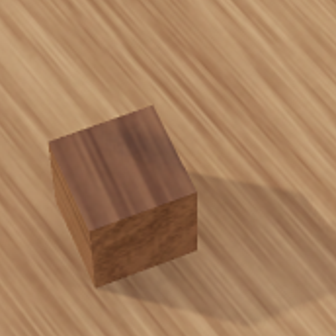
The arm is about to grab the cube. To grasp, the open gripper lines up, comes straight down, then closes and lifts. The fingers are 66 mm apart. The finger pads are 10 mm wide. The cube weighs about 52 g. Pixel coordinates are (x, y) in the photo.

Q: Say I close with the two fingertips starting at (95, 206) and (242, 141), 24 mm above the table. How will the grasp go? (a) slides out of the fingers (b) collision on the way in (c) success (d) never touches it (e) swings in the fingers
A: b
